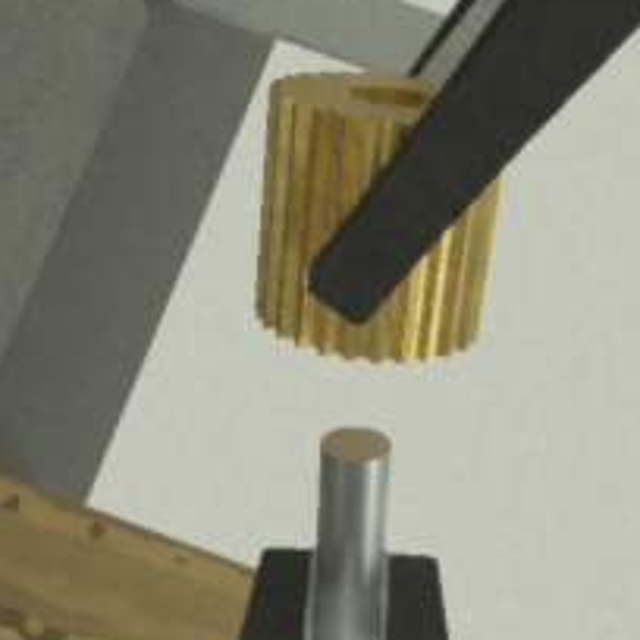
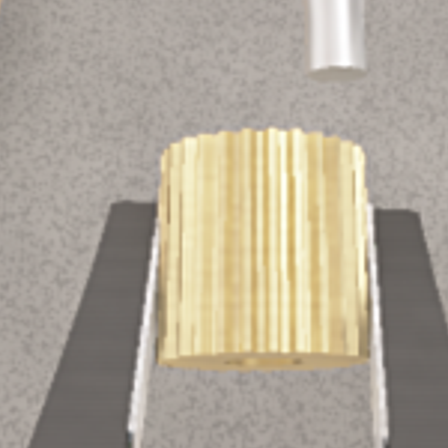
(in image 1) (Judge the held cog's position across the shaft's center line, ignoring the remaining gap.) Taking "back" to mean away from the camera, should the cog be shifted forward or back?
forward
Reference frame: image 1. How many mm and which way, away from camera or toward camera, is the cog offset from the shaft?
8.8 mm away from the camera.
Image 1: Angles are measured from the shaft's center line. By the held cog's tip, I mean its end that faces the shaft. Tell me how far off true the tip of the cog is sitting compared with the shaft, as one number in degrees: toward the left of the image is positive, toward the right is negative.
3°
